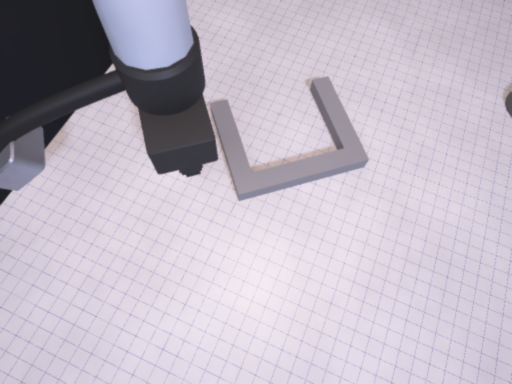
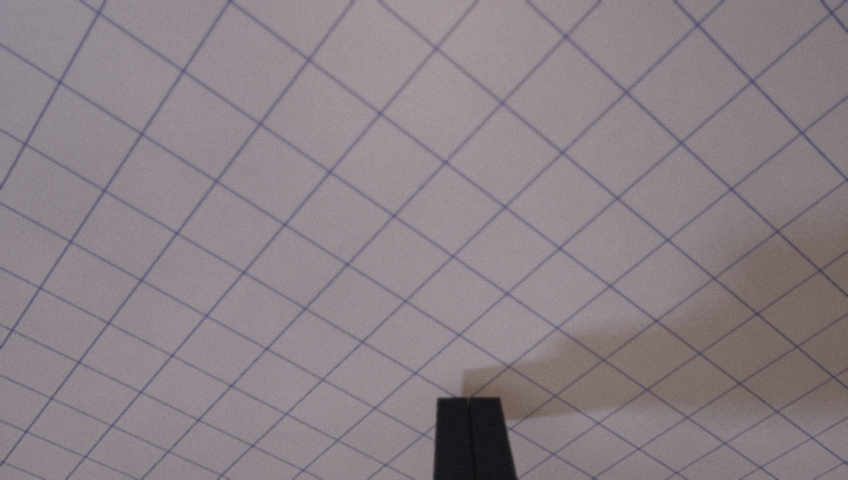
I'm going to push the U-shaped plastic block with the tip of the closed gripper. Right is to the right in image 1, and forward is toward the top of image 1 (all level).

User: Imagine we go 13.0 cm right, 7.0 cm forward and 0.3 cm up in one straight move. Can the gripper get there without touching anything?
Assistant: No
